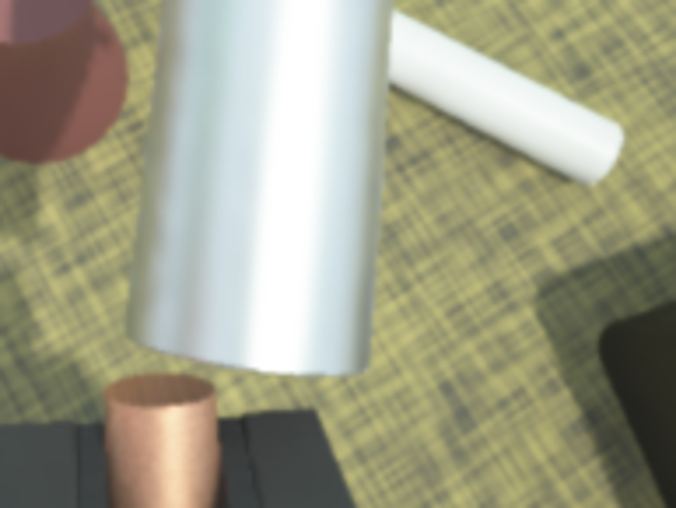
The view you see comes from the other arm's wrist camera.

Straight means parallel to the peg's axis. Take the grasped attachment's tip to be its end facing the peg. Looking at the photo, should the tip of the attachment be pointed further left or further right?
It should be pointed further right.

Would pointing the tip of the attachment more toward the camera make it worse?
Yes

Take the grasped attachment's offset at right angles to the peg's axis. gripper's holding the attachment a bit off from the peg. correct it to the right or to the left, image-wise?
to the left

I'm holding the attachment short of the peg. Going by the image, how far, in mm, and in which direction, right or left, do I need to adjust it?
7 mm, left
